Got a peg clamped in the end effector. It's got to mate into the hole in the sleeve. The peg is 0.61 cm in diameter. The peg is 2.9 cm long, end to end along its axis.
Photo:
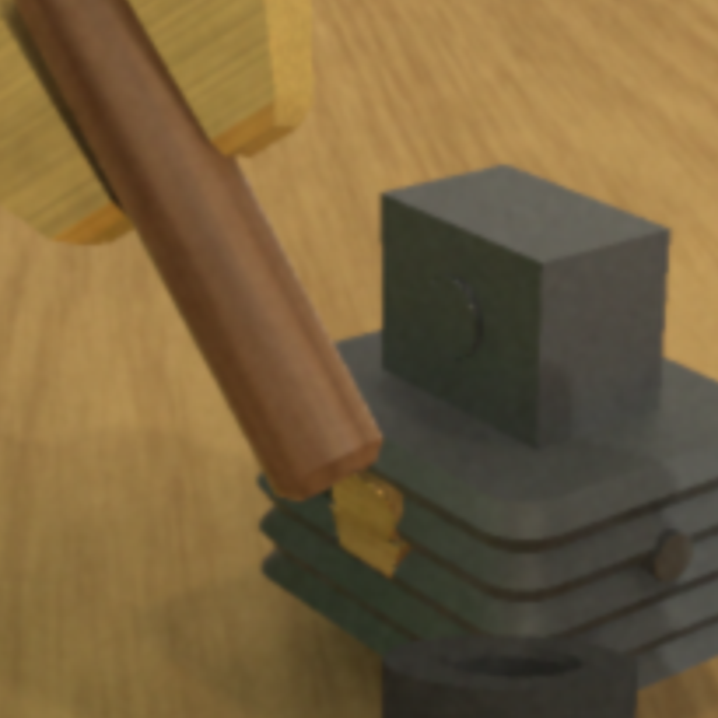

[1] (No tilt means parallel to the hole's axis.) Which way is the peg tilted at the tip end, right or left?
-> Right

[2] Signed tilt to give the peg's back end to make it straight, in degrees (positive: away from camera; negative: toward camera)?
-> -9°

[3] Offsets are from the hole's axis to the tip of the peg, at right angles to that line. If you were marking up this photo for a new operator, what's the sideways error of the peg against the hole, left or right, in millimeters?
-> Left, 8.9 mm

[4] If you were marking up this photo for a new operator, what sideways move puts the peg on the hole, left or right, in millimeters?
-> Right, 8.9 mm

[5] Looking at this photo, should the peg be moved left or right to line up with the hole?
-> It should be moved right.
